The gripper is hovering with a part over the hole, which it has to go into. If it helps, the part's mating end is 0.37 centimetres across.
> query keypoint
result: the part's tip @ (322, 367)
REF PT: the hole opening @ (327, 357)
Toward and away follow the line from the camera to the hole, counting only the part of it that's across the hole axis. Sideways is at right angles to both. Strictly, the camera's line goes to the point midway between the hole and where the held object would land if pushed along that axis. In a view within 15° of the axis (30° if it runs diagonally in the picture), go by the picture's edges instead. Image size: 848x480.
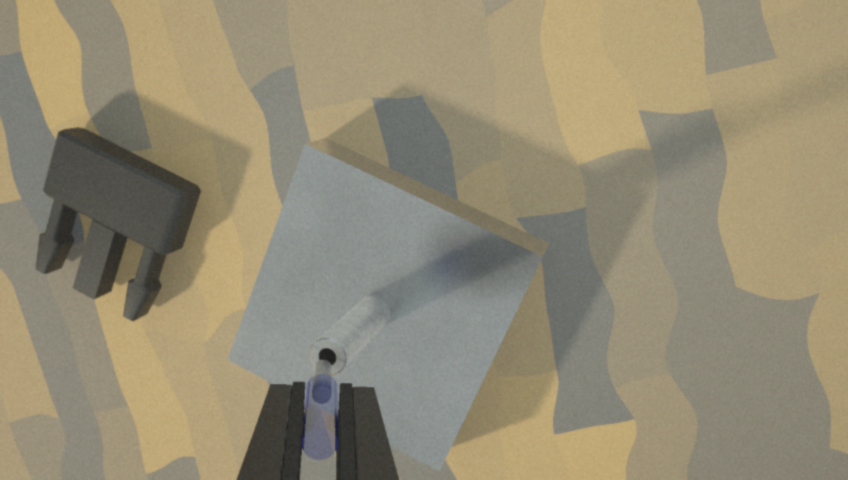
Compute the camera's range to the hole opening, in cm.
17.6 cm
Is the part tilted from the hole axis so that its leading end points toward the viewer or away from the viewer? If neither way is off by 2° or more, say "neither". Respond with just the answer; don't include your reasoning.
Away
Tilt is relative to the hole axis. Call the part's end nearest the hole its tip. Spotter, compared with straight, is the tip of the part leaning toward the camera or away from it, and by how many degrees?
Away from the camera, 13°
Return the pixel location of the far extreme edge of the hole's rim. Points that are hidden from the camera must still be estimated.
(321, 362)
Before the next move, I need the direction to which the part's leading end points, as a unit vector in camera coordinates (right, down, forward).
[-0.10, -0.26, 0.96]
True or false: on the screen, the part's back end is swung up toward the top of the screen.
False
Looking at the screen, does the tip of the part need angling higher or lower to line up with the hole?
Lower
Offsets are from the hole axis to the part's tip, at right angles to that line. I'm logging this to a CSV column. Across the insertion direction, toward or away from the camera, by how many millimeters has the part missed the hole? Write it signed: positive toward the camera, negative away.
-1
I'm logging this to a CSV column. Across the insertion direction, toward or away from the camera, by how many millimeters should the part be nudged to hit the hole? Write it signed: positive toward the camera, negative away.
1
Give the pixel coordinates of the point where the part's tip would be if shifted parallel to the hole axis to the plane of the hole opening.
(327, 363)
